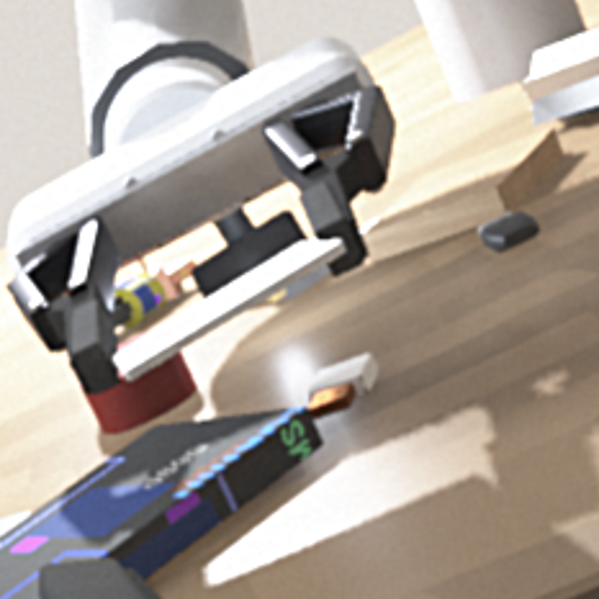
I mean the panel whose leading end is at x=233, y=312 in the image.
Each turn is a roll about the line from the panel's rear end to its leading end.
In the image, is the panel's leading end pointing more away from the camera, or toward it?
Toward
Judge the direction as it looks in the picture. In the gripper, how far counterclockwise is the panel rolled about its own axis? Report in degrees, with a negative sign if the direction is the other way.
4.0
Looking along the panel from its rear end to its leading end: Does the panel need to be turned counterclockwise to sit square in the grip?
Yes
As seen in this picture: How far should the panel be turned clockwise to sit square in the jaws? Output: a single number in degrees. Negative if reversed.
4.0
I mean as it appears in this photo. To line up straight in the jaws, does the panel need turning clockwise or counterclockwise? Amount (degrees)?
4.0° clockwise
